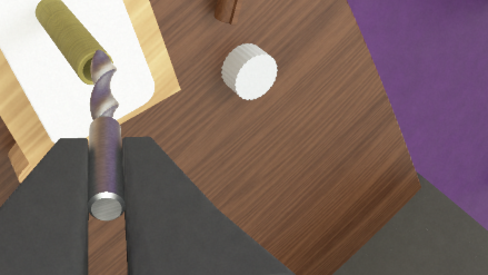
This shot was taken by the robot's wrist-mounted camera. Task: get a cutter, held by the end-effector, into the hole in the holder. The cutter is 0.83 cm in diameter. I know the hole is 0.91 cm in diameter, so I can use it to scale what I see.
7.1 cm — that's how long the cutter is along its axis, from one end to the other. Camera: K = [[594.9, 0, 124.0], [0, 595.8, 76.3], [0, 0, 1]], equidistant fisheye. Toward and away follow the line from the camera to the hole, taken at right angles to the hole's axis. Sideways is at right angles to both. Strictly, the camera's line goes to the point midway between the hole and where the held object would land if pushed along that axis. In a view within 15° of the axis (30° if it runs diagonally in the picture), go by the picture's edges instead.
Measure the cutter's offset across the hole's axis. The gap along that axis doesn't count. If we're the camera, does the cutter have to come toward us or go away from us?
away from us
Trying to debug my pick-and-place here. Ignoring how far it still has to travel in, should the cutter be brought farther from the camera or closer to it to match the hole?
Farther
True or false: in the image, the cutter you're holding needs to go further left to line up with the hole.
True
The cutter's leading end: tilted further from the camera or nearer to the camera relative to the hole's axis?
Further
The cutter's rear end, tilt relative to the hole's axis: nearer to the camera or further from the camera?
Nearer
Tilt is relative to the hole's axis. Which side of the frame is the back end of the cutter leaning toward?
Left
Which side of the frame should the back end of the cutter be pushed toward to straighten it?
Right
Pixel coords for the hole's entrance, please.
(96, 68)
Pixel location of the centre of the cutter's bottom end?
(103, 59)
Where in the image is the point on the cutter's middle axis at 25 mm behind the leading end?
(104, 100)
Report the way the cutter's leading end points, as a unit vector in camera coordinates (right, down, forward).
[-0.04, -0.48, 0.88]
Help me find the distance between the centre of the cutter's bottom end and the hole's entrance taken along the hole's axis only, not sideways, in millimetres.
1.1
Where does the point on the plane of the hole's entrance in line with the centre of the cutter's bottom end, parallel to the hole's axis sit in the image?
(102, 58)
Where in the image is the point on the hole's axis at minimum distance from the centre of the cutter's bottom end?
(97, 70)
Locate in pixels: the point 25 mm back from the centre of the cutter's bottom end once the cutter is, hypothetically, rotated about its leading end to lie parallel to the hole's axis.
(136, 98)
